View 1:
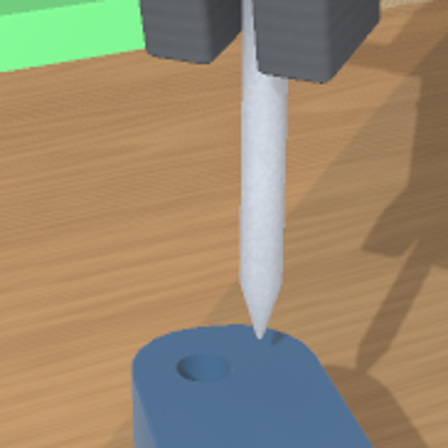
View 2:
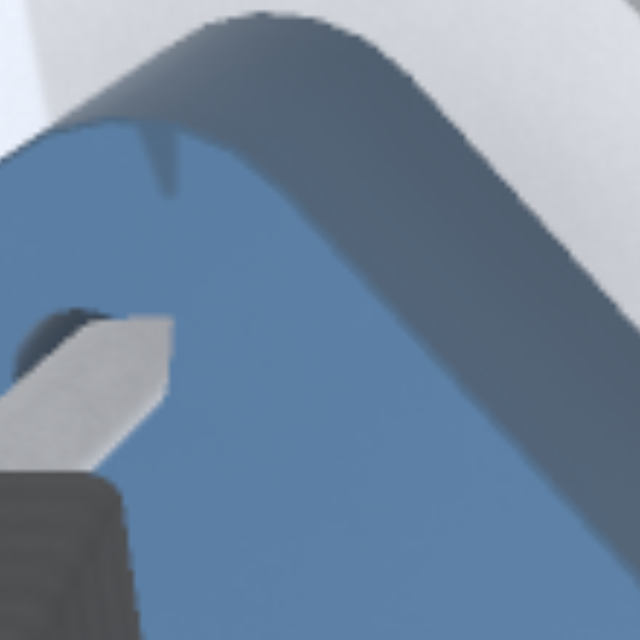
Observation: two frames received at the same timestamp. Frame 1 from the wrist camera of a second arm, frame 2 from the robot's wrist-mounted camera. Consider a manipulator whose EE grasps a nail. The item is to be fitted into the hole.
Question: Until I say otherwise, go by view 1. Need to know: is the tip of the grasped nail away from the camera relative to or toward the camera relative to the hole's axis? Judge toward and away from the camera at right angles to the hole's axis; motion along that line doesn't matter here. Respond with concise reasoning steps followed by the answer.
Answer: View 1: leading end at (259, 337), hole at (204, 367)
View 2: leading end at (165, 323), hole at (82, 375)
Let g be the gap along the axis, d the offset away from view 1's camera, and s the offset to the right in view 1
s ≈ 8.0 mm
In view 1 it looks 4.4 mm out along the axis: 0.87 g + 0.5 d - 0.01 s = 4.4
In view 2 it looks 1.0 mm across the axis (down is positive): -0.96 d + 0.28 s = 1.0
Solving: g = 4.4 mm, d = 1.3 mm
So: away
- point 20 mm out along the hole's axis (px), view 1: (203, 241)
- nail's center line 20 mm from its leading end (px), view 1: (262, 208)
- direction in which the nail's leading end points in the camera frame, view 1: [0.04, 0.91, 0.42]
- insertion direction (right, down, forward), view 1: [0.04, 0.91, 0.42]
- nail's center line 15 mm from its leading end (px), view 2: (76, 407)
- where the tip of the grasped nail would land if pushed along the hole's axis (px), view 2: (189, 301)
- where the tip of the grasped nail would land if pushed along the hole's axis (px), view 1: (259, 364)
